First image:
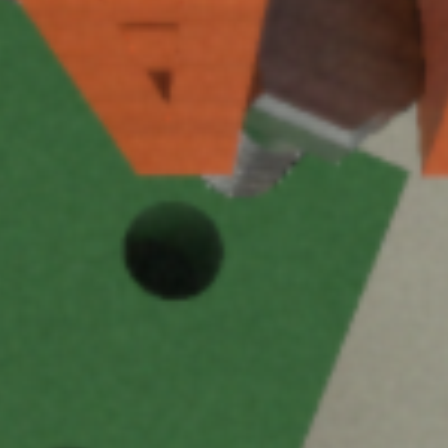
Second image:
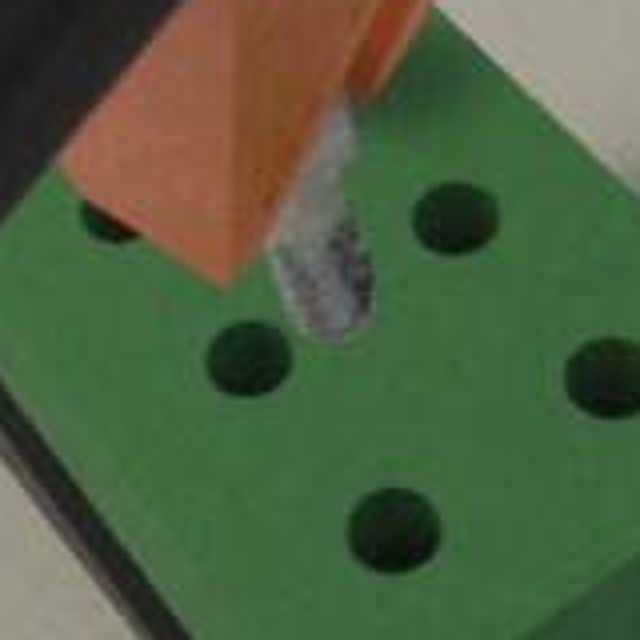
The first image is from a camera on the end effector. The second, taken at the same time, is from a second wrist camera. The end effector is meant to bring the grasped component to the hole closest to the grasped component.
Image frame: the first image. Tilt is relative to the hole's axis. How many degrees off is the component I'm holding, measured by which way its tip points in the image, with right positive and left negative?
-3°
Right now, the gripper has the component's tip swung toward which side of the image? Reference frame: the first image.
Left
